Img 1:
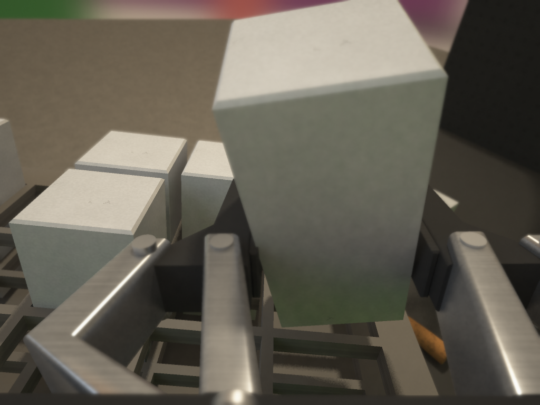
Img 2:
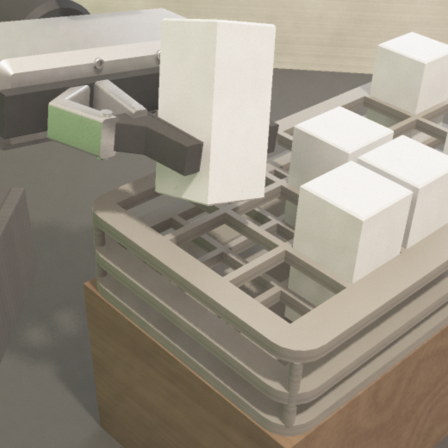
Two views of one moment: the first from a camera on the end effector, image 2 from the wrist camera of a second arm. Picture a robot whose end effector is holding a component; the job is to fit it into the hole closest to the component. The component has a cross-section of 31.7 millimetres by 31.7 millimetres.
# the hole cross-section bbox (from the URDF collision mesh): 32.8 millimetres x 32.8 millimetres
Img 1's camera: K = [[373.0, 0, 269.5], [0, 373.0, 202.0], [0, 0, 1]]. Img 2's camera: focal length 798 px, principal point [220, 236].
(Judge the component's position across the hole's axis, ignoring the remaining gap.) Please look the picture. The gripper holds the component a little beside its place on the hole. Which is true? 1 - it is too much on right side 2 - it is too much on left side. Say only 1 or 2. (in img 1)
1

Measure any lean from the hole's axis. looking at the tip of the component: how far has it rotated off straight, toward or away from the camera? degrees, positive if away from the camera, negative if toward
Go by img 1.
+19°

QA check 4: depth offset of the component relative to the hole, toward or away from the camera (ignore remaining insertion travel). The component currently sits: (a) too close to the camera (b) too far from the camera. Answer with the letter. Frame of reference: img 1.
a

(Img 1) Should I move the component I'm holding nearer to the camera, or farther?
I should move it farther.

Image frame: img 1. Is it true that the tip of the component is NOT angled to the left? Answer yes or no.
yes

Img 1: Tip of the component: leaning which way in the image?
Right

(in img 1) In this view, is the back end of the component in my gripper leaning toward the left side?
Yes
